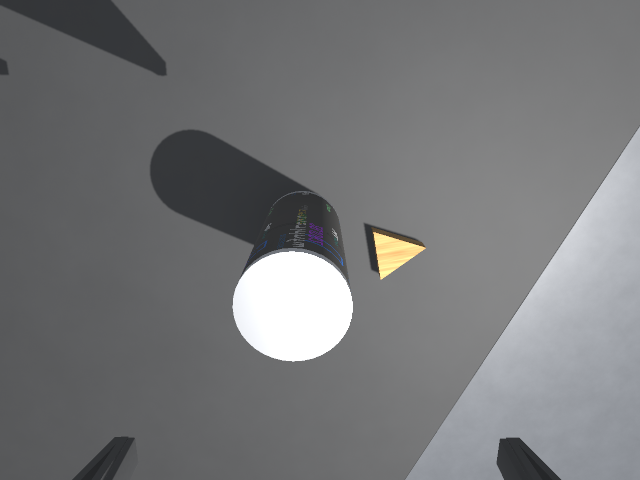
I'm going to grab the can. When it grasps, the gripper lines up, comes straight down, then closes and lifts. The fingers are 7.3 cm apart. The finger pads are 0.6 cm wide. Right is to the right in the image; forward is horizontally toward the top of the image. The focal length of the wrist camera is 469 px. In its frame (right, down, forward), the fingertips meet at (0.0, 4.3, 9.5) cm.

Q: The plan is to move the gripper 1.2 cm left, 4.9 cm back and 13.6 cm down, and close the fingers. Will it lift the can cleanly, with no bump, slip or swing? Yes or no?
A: No
